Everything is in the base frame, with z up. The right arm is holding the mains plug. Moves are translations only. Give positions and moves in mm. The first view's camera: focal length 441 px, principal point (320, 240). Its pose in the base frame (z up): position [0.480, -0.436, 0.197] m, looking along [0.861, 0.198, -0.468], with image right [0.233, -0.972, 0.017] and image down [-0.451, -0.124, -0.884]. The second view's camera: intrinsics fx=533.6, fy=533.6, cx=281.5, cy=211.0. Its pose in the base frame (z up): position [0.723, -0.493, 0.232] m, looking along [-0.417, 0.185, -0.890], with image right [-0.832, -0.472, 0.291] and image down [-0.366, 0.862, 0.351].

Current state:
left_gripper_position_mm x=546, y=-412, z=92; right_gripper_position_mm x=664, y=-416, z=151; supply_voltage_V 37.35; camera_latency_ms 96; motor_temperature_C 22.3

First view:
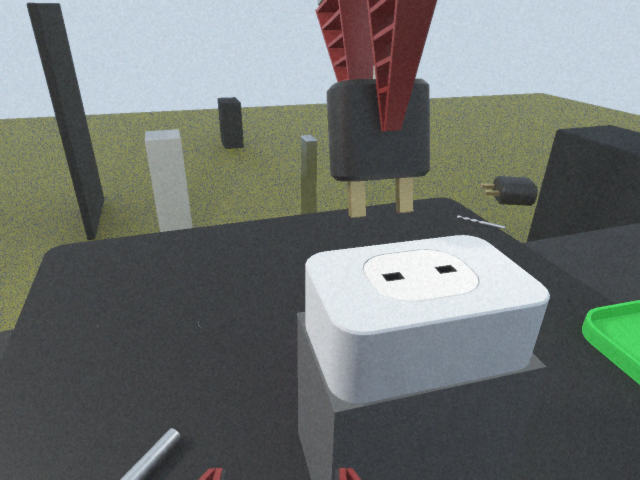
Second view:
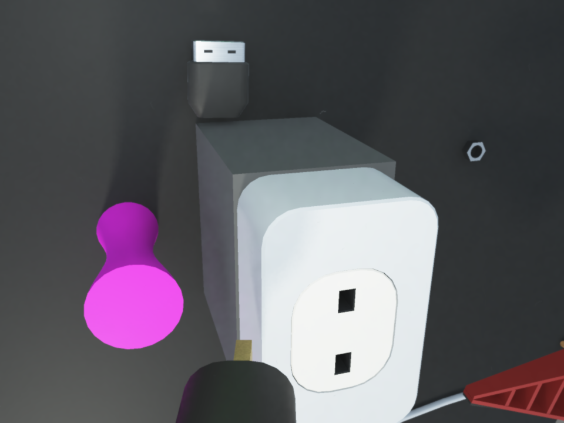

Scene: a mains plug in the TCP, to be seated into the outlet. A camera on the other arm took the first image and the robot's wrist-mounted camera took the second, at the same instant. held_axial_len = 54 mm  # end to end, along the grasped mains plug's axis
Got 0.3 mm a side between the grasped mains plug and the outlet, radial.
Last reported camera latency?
96 ms

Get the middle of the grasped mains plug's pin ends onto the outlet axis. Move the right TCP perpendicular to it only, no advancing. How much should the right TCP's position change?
x=-27, y=-19, z=0

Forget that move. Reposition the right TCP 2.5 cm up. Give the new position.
x=664, y=-416, z=176
